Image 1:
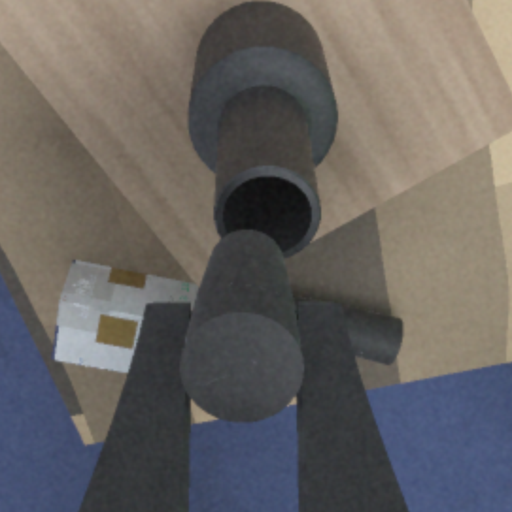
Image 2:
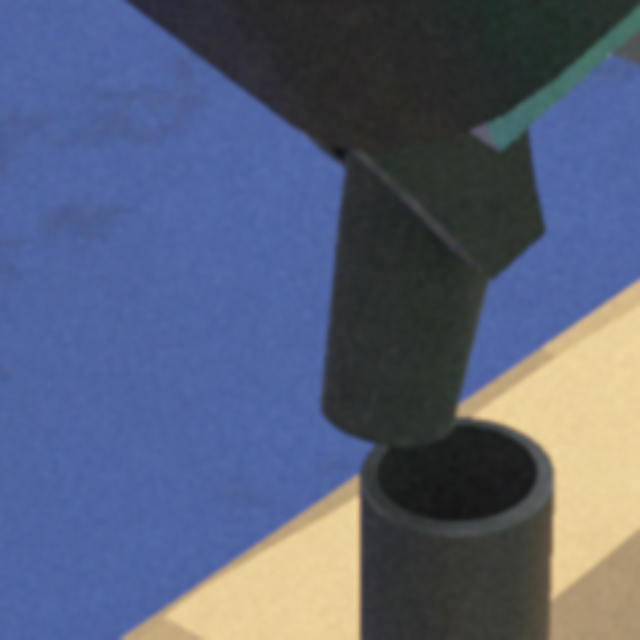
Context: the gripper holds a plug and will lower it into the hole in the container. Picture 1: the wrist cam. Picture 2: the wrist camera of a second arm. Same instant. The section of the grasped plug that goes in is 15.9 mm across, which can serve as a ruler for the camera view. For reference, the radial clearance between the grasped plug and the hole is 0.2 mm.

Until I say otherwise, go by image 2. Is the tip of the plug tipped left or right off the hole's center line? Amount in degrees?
Left, 8°
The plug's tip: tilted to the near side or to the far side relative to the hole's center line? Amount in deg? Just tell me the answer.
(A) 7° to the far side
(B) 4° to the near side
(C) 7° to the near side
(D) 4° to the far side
C
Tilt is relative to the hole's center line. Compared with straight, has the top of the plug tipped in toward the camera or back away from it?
It has tipped 7 degrees back away from the camera.
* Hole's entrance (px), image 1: (267, 216)
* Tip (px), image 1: (246, 265)
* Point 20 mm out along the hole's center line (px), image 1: (270, 273)
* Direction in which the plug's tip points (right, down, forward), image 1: [0.02, -0.40, 0.92]
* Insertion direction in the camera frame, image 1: [0.00, -0.57, 0.82]
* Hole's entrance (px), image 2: (457, 471)
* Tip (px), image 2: (387, 412)
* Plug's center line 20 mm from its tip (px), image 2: (418, 231)
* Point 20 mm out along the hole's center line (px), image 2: (460, 305)
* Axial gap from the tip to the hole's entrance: 7.5 mm
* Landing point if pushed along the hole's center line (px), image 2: (387, 474)
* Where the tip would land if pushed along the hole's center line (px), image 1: (246, 244)
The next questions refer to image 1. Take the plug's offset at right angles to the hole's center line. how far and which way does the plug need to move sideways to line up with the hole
4.0 mm right
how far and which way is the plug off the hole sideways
4.0 mm left
